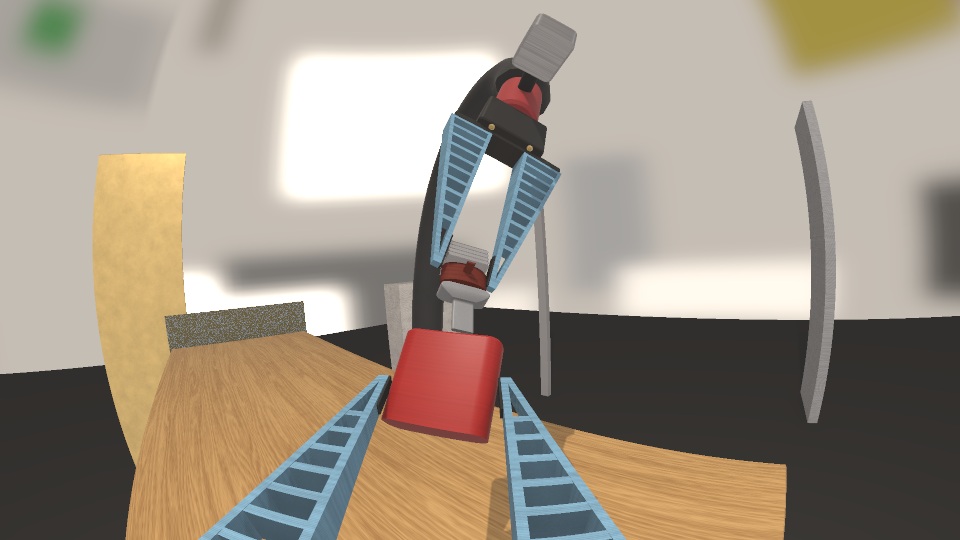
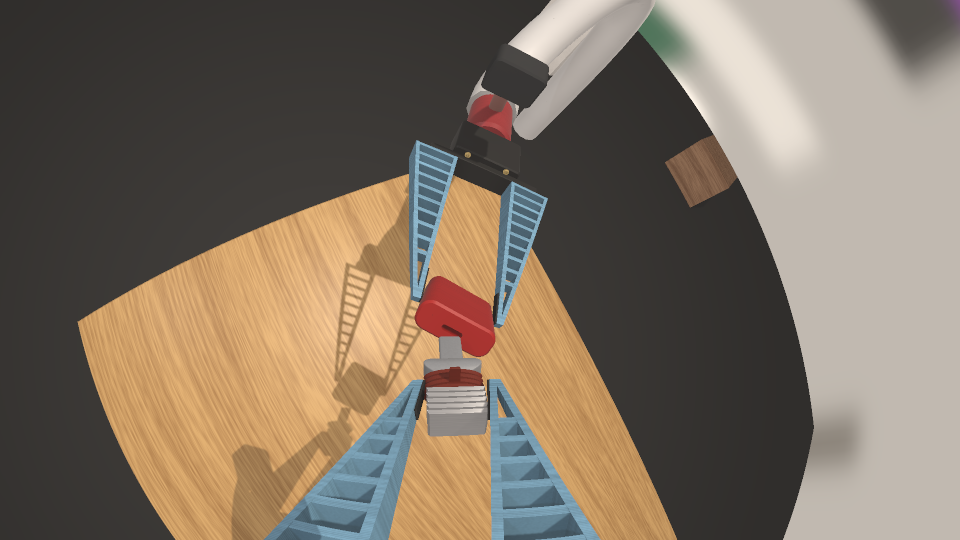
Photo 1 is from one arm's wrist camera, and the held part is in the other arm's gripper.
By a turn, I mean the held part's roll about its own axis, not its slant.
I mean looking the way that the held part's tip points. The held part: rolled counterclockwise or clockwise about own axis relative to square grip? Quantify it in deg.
clockwise, 7 degrees

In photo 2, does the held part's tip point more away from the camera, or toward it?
away
